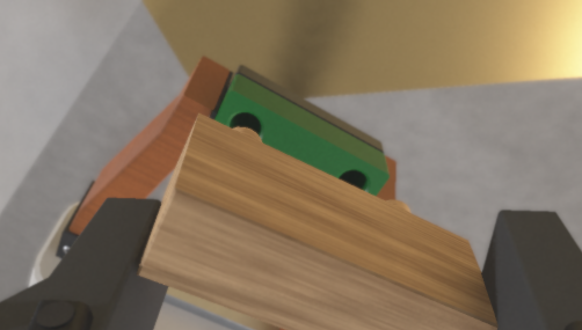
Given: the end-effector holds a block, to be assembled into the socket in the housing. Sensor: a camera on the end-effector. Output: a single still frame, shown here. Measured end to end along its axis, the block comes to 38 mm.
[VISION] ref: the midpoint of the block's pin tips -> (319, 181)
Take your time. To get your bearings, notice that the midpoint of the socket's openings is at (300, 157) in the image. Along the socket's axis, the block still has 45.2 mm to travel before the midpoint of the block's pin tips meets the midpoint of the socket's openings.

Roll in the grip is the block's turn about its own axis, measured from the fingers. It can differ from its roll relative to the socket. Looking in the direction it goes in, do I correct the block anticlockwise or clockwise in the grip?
anticlockwise
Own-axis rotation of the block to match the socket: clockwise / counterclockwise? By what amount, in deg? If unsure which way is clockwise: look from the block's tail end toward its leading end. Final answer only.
1° clockwise
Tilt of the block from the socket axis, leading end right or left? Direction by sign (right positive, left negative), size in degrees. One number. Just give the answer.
-1
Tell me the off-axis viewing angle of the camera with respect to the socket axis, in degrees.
25
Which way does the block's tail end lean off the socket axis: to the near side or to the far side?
Far side
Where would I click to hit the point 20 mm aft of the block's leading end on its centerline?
(323, 236)
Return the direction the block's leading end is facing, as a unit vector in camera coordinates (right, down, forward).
[0.00, -0.63, 0.78]
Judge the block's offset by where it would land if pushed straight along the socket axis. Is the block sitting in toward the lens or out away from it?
in
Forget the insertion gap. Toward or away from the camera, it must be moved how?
Away from the camera
